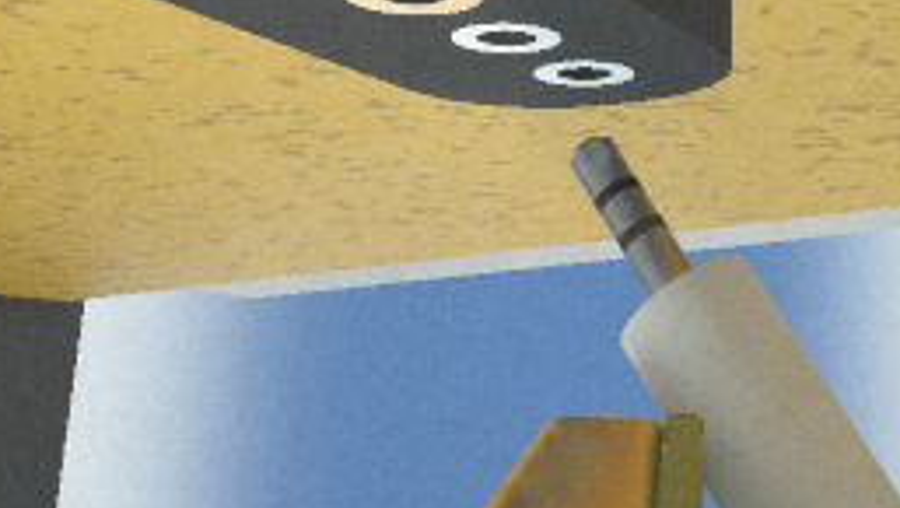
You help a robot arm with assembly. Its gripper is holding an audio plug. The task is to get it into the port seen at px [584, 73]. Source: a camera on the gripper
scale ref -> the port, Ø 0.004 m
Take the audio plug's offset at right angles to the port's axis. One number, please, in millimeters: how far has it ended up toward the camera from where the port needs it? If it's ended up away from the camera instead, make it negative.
-4.7 mm
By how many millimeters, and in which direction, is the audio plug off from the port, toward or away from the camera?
4.7 mm away from the camera
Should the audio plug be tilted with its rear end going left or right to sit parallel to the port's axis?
left
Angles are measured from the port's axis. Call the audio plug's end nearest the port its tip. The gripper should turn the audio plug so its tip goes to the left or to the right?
So the tip goes to the right.
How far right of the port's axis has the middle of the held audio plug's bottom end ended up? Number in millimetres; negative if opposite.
+0.4
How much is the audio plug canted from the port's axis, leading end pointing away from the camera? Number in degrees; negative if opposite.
+19.1
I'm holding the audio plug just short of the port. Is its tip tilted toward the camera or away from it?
Away from the camera.
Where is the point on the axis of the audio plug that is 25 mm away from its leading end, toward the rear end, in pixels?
[770, 440]
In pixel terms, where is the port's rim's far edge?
[584, 80]
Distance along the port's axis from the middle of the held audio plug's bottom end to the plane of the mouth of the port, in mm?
4.3 mm
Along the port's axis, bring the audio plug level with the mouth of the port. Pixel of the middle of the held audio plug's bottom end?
[589, 88]
